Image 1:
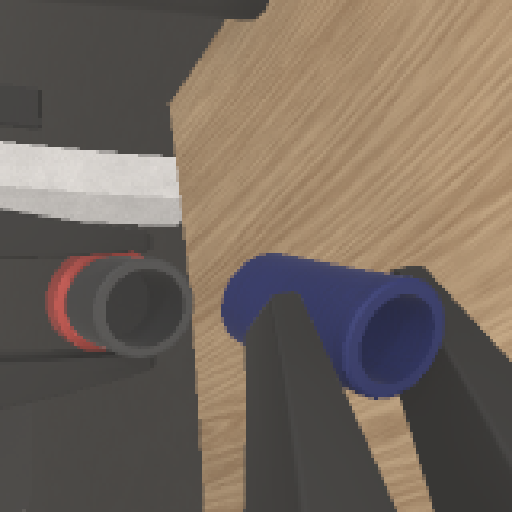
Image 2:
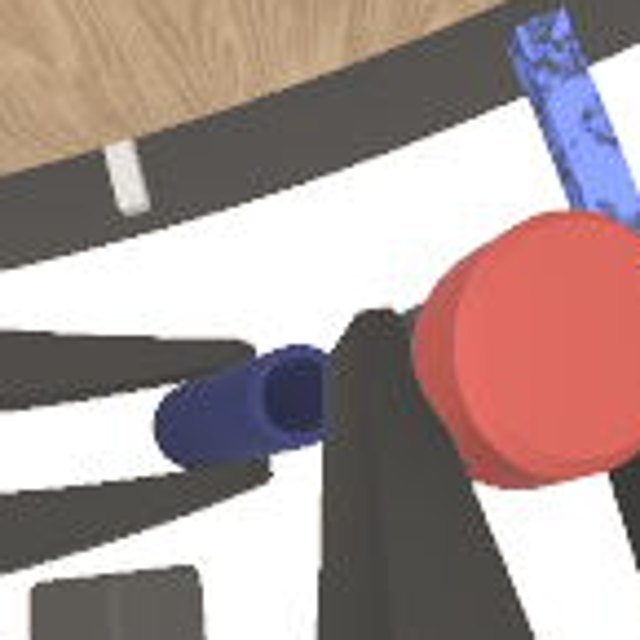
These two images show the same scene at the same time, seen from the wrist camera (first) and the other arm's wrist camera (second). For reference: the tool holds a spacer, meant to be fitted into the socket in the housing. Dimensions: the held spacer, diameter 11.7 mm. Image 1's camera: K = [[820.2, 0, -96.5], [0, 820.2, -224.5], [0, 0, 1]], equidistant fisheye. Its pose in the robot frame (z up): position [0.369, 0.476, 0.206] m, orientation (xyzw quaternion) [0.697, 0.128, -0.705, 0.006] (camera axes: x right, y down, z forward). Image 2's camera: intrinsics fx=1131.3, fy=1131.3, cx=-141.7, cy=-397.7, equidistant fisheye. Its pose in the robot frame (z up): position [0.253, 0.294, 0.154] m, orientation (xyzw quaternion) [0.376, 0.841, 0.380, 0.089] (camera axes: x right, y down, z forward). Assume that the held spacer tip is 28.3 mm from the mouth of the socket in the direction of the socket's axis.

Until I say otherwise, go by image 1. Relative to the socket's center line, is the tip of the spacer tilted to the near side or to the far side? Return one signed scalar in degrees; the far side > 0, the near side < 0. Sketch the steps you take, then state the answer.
If it were straight, the spacer would be seen about 28° from end-on
It's seen about 31° from end-on
Its tail end leans 31 - 28 = 3° to the far side, so its tip points to the near side
Final answer: -3
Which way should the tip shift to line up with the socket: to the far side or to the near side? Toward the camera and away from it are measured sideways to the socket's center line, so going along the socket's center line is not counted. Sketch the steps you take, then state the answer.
Image 1: tip at [266, 300], socket at [145, 308]
Image 2: tip at [299, 395], socket at [413, 404]
Let g be the gap along the axis, d the offset away from image 1's camera, and s the offset downward in image 1
s ≈ -3.4 mm
In image 1 it looks 13.7 mm out along the axis: 0.35 g + 0.94 d + 0.04 s = 13.7
In image 2 it looks 11.0 mm out along the axis: 0.47 g + 0.16 d + 0.87 s = 11.0
Solving: g = 28.3 mm, d = 4.2 mm
Final answer: Near side
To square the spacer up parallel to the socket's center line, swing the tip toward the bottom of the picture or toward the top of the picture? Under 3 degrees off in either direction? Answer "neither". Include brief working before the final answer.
Tip at [266, 300]
20 mm back along its center line: [362, 329]
If it were straight, that would be at [360, 306]
The difference has a component of 23.5 px toward the bottom of the picture
At about 10.15 px/mm, that's 23.5 / 10.15 = 2.3 mm
Its tail end leans asin(2.3 / 20) = 7° that way, so its tip points toward the top of the picture
Final answer: Down
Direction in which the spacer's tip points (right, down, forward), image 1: [-0.07, 0.41, 0.91]
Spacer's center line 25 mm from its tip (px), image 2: [198, 424]
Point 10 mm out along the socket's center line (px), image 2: [362, 421]
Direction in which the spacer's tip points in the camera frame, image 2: [0.16, -0.71, -0.68]
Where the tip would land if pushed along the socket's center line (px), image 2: [425, 342]
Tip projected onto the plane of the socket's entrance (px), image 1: [177, 291]
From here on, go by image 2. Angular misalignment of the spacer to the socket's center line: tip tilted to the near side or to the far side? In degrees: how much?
Far side, 7 degrees
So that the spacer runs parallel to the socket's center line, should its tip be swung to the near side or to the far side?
Near side
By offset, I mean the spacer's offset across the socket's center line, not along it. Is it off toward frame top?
Yes
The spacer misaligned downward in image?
No
